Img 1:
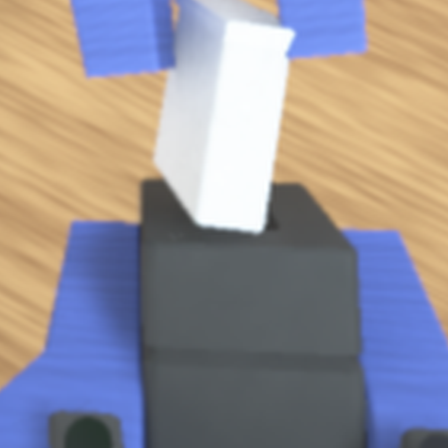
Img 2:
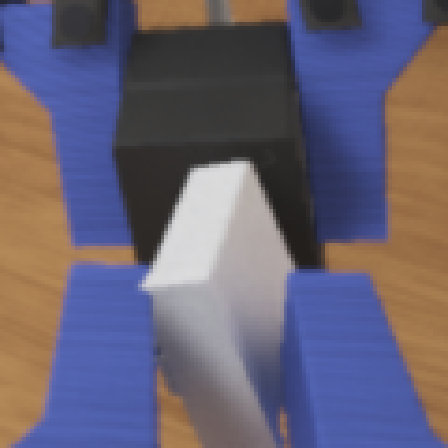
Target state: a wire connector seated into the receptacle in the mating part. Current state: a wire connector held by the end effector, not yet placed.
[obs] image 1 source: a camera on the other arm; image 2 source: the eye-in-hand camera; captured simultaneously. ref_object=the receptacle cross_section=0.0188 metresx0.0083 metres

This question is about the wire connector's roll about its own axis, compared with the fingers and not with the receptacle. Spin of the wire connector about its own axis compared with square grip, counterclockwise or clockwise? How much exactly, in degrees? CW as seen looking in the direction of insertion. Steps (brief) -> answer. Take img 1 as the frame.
Across its leading end, its midline runs from [172, 190] to [234, 198]
Square in the fingers, that would run from [171, 185] to [236, 203]
So it's rolled about 24° counterclockwise
=> counterclockwise, 24°

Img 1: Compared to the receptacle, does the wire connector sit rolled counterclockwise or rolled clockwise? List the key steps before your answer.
Across its leading end, its midline runs from [172, 190] to [234, 198]
Matched to the receptacle, that would run from [170, 187] to [236, 201]
So it's rolled about 14° counterclockwise
=> counterclockwise

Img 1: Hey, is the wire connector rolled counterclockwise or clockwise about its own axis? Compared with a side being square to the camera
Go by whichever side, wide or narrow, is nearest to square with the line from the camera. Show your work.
Across its leading end, its midline runs from [172, 190] to [234, 198]
Square to the camera, that would run from [171, 186] to [236, 203]
So it's rolled about 21° counterclockwise
=> counterclockwise

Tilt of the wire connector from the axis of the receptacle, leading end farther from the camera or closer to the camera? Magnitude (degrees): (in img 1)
farther, 6°

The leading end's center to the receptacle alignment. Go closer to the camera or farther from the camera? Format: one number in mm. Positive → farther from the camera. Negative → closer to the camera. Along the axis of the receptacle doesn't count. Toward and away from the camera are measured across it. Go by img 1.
5.0

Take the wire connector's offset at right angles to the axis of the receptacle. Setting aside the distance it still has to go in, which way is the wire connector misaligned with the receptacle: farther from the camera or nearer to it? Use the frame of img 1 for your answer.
Nearer

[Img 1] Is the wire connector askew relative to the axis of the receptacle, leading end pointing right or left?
left

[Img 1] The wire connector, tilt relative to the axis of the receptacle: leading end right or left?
left
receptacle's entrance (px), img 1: [233, 208]
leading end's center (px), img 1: [203, 194]
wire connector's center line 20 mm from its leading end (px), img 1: [231, 17]
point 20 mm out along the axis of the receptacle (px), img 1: [229, 30]
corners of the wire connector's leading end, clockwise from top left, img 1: [152, 161], [210, 169], [264, 233], [195, 225]
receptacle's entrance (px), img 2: [222, 251]
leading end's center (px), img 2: [248, 233]
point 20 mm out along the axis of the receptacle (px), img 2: [217, 402]
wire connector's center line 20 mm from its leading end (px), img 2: [209, 364]
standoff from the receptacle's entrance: 2.3 mm
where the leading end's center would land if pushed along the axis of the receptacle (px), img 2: [249, 218]
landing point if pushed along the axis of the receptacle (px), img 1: [204, 217]

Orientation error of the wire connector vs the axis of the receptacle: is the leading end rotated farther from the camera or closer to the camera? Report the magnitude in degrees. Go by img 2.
farther, 6°

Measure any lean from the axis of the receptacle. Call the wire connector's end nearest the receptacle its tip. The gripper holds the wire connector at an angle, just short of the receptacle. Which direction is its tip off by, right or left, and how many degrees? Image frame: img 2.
Right, 11 degrees
